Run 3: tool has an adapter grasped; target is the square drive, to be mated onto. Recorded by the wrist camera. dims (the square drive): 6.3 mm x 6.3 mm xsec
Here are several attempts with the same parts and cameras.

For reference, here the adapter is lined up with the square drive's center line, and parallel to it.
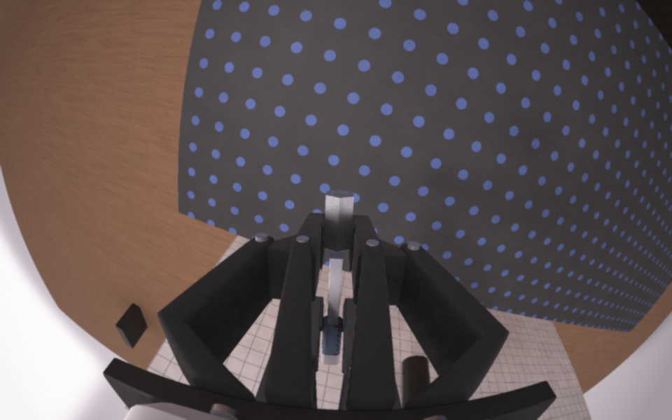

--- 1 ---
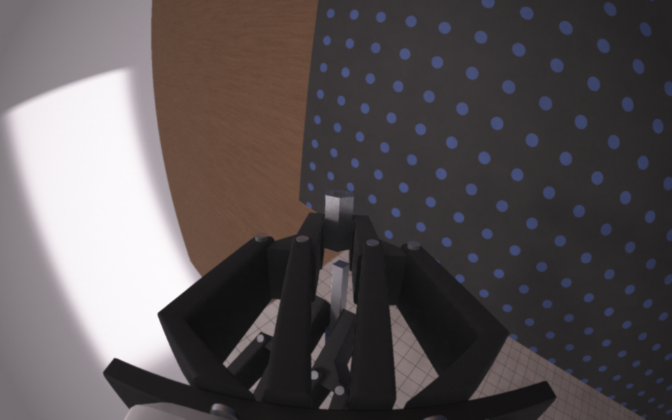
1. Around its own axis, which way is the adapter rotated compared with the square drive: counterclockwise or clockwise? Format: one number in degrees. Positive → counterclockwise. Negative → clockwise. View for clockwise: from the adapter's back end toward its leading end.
34.1
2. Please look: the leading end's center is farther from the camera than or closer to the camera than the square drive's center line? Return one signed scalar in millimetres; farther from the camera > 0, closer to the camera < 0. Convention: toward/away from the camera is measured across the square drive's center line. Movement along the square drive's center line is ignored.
3.0
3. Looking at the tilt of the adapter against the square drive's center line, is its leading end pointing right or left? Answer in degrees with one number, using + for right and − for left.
0.0
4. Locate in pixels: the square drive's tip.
(341,263)
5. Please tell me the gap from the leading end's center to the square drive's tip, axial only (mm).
8.4

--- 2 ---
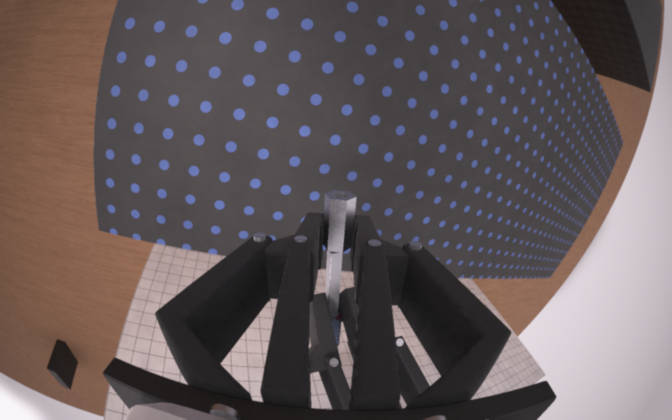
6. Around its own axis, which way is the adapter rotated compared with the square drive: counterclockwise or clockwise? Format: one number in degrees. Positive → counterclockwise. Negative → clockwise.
0.7
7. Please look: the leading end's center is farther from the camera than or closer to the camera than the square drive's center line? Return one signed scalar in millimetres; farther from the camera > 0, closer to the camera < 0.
-3.4
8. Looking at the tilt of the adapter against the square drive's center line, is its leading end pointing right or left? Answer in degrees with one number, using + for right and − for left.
-0.5
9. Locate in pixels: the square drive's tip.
(334,250)
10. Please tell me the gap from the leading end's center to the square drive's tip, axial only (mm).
4.4

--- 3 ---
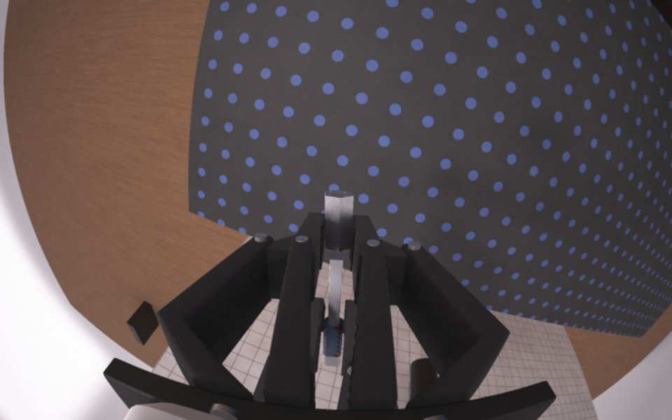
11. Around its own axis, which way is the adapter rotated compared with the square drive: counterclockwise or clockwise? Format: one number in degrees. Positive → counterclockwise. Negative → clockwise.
8.5
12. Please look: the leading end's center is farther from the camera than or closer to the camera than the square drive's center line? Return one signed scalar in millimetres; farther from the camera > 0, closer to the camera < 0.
1.2
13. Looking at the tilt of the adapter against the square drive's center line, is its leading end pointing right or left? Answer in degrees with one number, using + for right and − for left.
1.1
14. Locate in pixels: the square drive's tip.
(336,257)
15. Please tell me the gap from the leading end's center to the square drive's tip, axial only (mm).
5.6

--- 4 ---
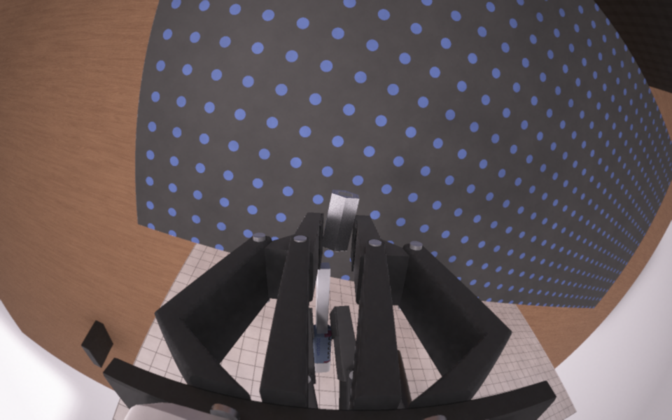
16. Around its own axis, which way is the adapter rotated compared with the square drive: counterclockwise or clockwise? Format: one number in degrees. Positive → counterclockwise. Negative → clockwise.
-10.5
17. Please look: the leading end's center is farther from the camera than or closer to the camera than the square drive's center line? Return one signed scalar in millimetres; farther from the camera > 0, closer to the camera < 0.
4.0
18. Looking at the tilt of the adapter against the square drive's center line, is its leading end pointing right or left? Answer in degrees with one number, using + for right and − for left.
-8.4
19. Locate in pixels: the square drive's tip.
(323,265)
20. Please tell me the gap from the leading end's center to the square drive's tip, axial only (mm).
9.5
